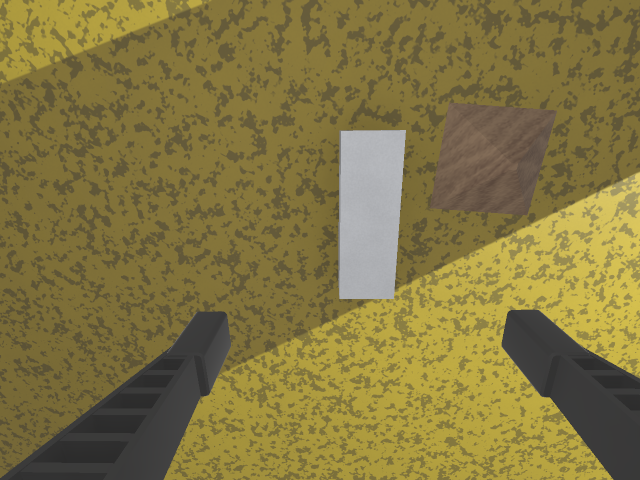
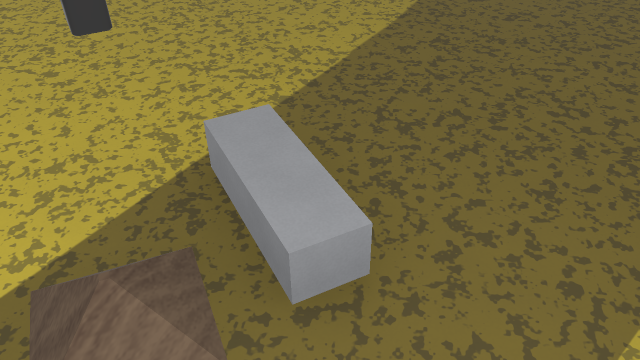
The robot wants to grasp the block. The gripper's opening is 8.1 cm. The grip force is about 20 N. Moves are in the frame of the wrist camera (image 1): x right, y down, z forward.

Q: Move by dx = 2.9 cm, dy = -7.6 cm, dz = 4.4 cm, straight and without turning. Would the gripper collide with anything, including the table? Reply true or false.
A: true

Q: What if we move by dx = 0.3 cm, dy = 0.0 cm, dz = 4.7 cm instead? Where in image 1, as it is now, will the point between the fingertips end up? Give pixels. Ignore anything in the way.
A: (357, 300)

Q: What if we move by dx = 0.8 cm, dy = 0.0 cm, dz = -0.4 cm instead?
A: (395, 332)

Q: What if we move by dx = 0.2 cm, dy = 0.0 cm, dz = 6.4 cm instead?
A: (351, 293)

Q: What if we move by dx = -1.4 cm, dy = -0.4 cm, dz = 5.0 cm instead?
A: (317, 290)
